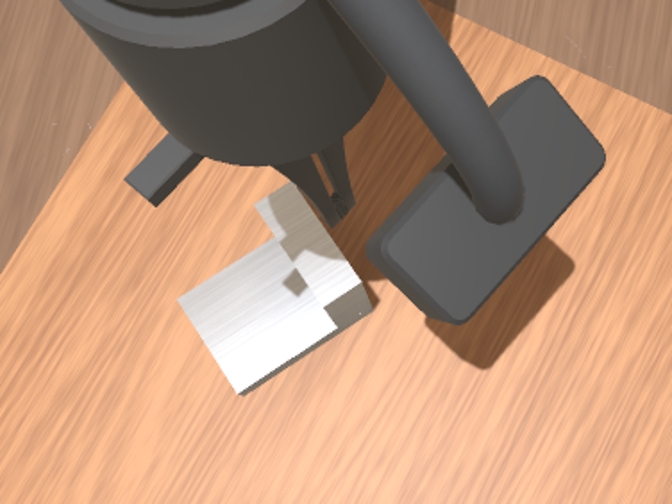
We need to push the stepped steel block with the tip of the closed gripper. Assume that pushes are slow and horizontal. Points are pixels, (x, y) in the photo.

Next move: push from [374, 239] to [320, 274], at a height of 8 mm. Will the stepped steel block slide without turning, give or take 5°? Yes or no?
Yes
